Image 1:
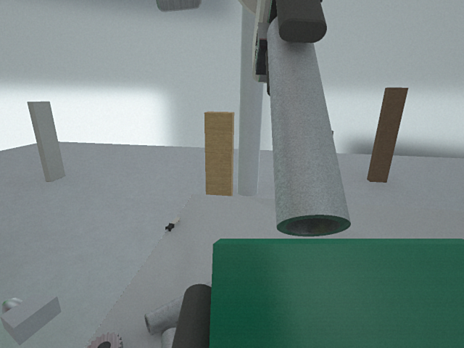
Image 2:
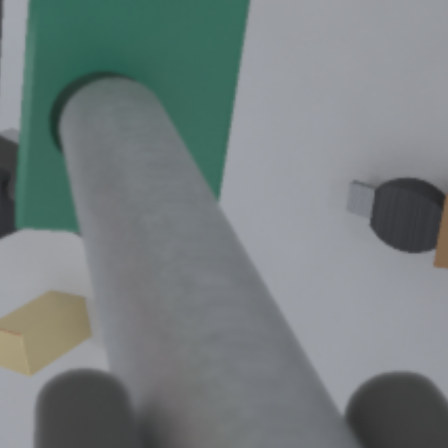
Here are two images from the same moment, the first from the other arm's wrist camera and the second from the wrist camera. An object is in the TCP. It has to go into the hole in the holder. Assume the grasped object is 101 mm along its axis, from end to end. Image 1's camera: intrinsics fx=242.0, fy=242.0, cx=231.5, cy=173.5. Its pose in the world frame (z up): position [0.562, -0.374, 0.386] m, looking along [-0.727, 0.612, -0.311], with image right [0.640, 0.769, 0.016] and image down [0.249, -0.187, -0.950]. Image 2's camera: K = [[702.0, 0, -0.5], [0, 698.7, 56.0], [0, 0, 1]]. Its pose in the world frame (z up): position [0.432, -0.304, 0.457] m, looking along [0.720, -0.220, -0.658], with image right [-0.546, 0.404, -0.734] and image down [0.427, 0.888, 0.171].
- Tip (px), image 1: [312, 227]
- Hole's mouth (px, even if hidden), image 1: [323, 250]
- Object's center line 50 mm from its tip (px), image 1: [297, 106]
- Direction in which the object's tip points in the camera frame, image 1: [-0.04, 0.87, -0.49]
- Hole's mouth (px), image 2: [102, 122]
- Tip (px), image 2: [112, 126]
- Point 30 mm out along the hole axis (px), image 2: [121, 185]
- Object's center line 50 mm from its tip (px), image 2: [170, 279]
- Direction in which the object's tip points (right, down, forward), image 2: [-0.01, -0.32, 0.95]
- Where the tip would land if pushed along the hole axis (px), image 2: [108, 114]
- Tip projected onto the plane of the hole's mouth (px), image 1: [316, 251]
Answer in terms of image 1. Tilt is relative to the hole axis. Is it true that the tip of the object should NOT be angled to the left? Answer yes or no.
yes
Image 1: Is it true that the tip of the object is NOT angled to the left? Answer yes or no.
no
